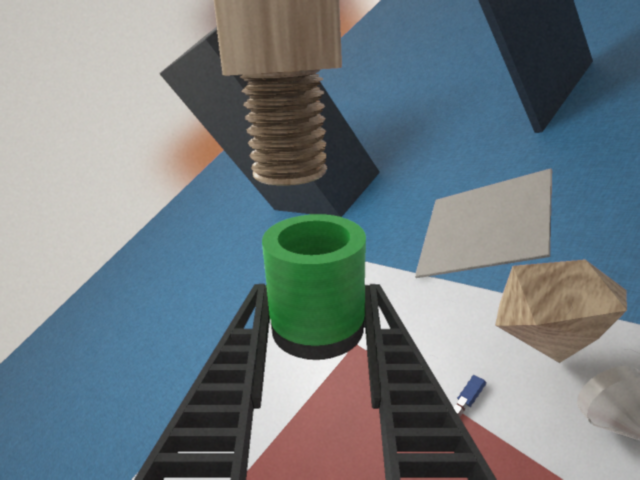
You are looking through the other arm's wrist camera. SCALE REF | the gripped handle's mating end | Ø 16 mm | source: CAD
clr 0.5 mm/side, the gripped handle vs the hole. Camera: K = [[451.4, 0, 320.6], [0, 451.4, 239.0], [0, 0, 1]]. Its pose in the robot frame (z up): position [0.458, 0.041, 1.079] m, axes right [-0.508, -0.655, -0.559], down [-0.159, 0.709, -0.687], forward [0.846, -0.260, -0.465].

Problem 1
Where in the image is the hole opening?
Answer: (313, 236)
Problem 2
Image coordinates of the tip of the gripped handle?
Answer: (290, 173)
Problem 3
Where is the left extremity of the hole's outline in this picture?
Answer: (277, 238)
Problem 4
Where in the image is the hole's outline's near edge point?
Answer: (315, 255)
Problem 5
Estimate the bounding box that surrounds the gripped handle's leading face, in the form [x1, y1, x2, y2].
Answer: [255, 163, 324, 185]
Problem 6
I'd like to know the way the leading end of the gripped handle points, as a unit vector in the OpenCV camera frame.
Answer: [0.05, 0.89, 0.45]
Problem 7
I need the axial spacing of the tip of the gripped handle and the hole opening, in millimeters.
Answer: 16.7 mm
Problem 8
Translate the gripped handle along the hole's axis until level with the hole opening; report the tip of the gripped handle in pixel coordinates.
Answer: (294, 242)
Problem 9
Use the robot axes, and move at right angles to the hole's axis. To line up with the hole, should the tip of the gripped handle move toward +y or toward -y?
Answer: -y
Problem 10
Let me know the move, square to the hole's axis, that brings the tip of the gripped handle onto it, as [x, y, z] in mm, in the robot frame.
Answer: [-0.1, -4.4, -2.5]
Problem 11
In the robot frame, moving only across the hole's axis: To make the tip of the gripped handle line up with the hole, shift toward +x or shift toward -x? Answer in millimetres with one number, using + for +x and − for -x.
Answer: -0.1
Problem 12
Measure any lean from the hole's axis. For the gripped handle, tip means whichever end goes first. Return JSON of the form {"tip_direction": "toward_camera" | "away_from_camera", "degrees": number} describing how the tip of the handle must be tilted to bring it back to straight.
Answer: {"tip_direction": "away_from_camera", "degrees": 2}
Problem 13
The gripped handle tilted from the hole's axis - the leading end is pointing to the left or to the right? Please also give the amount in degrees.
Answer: right, 1 degree
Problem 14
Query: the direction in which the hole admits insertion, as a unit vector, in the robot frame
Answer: [0.25, 0.48, -0.84]
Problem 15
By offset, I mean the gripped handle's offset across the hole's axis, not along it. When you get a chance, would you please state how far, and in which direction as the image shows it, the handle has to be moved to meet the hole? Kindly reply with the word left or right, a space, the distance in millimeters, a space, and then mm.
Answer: right 4.5 mm
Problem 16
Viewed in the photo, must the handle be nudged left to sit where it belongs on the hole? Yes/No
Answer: No
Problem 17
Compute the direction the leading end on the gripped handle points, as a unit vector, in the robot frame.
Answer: [0.21, 0.48, -0.85]
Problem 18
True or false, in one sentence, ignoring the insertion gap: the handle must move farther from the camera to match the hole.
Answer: True, it must move farther from the camera.
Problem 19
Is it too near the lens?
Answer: Yes
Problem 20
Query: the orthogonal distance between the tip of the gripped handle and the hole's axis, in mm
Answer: 5.1 mm
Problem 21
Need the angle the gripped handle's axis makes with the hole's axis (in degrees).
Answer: 2 degrees
